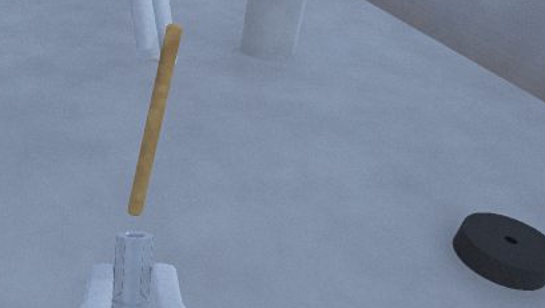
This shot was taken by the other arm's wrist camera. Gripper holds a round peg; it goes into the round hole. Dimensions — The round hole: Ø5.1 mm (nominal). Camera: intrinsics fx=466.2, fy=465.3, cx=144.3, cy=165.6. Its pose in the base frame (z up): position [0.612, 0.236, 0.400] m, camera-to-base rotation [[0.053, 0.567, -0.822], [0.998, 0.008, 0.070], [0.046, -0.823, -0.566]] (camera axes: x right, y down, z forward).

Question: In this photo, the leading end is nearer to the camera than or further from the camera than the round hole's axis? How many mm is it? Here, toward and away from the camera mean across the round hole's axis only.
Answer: Further, 5.6 mm
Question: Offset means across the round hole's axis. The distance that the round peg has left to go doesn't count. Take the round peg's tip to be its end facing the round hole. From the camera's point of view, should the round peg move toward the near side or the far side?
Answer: Toward the near side.
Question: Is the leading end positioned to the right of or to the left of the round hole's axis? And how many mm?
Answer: Left, 0.5 mm
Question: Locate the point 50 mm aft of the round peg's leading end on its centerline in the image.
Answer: (173, 34)
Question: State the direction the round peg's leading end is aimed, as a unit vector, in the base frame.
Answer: [0.38, -0.19, -0.90]
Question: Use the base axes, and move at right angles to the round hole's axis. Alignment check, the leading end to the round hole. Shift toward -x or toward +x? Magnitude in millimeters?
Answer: +x, 4.9 mm
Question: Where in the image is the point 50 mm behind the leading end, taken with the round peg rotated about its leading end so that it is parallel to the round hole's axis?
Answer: (144, 33)
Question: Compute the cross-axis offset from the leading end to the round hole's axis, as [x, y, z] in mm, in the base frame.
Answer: [4.9, 0.2, 2.8]
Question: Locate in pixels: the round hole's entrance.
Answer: (134, 235)
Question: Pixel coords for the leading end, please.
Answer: (134, 214)
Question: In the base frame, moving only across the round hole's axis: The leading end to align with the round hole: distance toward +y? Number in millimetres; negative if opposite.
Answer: +0.2
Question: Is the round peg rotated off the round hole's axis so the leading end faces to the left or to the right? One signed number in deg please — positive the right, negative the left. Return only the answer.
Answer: -9
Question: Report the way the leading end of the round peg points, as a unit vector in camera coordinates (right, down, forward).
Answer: [-0.21, 0.96, 0.18]
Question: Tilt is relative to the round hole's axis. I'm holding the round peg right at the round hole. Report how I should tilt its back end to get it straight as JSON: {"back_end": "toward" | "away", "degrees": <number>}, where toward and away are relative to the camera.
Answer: {"back_end": "away", "degrees": 6}
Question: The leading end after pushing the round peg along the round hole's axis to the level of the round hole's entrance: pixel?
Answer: (133, 230)
